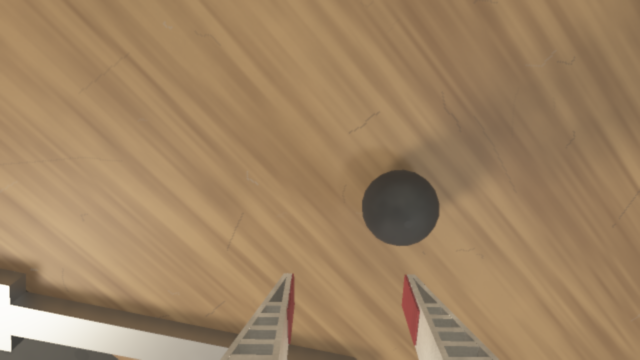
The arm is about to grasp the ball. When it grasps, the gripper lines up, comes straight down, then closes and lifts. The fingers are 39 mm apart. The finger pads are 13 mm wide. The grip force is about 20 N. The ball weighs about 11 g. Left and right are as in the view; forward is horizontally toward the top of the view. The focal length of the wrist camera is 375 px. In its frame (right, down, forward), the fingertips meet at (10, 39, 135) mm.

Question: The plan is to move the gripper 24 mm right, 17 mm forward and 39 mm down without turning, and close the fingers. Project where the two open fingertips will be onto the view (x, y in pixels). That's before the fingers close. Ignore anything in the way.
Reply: (354, 202) and (442, 203)

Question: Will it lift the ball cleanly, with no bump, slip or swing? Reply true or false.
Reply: true

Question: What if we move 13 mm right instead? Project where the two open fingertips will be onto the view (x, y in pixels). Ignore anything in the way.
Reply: (329, 289) and (437, 290)

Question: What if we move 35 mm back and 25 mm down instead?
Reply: (300, 322) and (386, 323)

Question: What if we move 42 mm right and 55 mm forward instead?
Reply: (426, 139) and (552, 140)

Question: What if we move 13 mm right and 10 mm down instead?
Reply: (330, 273) and (431, 274)

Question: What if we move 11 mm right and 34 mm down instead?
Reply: (325, 243) and (413, 243)

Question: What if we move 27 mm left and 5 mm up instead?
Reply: (215, 297) and (327, 298)

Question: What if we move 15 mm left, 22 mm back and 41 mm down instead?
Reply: (270, 275) and (350, 276)

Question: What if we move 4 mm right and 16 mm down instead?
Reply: (306, 265) and (404, 265)
